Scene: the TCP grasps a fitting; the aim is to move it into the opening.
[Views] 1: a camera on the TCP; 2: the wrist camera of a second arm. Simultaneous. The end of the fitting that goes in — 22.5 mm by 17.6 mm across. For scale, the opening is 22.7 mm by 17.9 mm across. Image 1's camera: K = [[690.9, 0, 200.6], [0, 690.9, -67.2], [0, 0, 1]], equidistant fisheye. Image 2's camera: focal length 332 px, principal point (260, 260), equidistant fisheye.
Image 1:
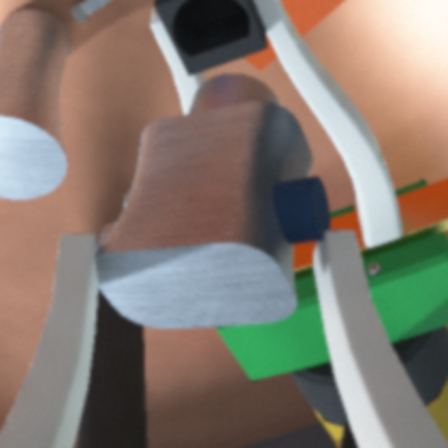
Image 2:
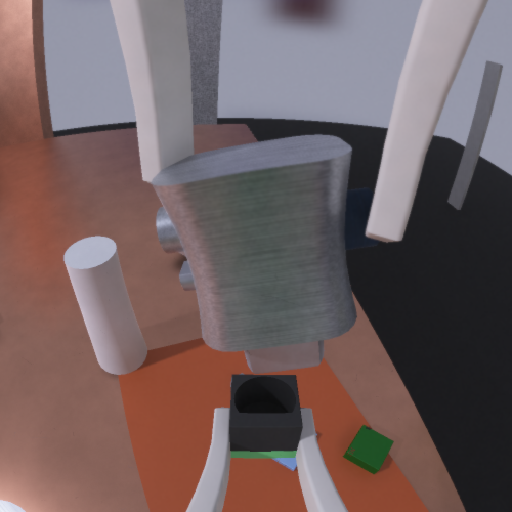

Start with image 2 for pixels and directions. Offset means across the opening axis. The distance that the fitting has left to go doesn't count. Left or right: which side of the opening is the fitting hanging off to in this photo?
right
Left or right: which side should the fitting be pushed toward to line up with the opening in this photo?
left
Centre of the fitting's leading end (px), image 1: (237, 106)
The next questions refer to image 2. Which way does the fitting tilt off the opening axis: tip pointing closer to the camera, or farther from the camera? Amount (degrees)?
3 degrees farther
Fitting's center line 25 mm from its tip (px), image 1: (220, 177)
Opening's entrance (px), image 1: (211, 28)
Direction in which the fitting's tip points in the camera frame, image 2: [0.16, 0.85, 0.50]
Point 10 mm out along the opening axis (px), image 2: (266, 381)
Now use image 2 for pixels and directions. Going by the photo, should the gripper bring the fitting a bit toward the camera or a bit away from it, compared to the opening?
A bit away from the camera, 7.5 mm.
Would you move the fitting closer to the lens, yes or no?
No
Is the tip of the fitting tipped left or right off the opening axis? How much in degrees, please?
11 degrees right
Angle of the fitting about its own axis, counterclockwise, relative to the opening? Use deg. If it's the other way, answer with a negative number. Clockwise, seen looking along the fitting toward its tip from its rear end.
-1
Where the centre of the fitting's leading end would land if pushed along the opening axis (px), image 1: (235, 46)
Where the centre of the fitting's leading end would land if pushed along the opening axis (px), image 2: (277, 416)
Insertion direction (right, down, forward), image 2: [-0.04, 0.88, 0.48]
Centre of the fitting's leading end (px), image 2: (285, 354)
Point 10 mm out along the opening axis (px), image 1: (211, 45)
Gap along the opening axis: 31.5 mm
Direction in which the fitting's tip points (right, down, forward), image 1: [0.20, -0.43, 0.88]
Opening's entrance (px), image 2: (265, 398)
